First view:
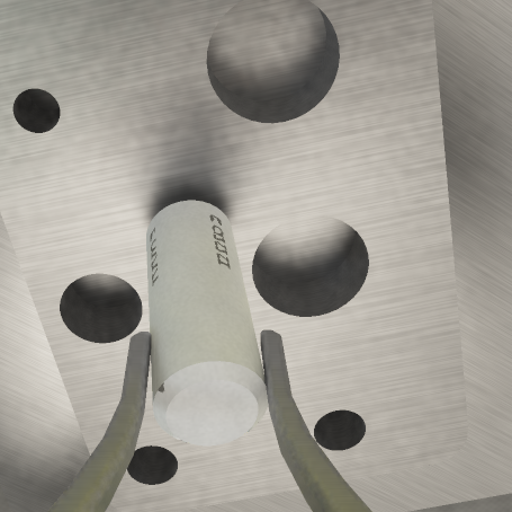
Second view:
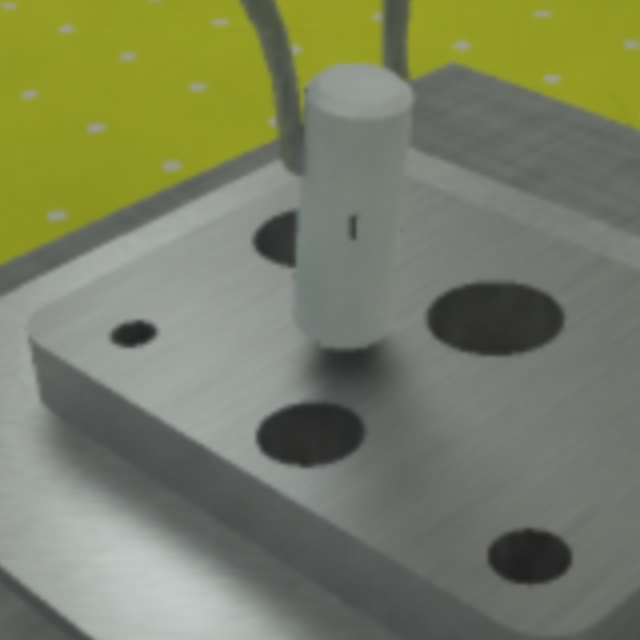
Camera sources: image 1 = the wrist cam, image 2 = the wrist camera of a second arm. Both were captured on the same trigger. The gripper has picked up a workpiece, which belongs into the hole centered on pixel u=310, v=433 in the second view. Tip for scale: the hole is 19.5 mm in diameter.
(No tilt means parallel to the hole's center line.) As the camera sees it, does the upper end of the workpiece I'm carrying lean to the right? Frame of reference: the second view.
Yes
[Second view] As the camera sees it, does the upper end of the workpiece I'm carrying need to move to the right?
No
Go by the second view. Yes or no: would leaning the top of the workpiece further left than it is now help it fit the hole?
yes
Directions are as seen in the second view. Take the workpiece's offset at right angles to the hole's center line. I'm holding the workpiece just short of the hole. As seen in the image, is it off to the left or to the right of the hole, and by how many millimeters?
To the right, 7.1 mm
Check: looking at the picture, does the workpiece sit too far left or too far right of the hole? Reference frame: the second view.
Too far right
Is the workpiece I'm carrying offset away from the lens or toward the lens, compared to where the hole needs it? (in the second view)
It's offset away from the lens.
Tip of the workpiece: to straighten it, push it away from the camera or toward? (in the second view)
Toward
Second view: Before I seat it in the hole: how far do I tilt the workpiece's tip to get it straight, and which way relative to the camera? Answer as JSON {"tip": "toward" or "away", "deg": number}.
{"tip": "toward", "deg": 4}
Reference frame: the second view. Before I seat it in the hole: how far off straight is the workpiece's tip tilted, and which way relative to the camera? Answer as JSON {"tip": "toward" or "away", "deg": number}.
{"tip": "away", "deg": 4}
